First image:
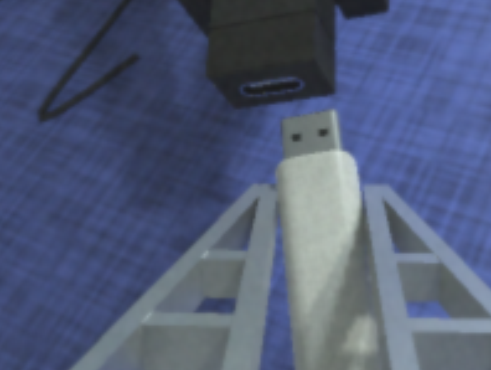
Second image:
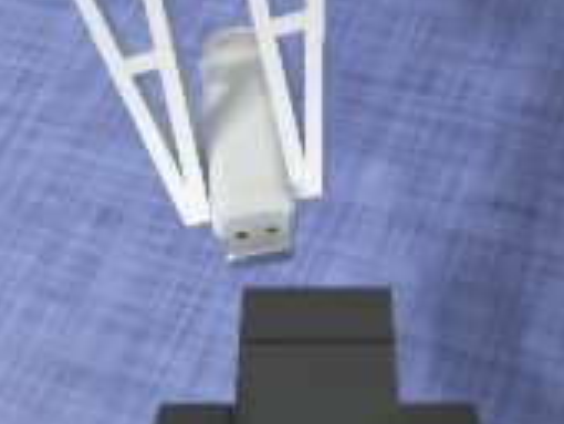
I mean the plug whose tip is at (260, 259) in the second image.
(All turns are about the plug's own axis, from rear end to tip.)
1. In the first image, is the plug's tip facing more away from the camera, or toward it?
away
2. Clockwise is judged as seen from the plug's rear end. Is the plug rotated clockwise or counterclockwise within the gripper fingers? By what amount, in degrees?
counterclockwise, 10.7 degrees
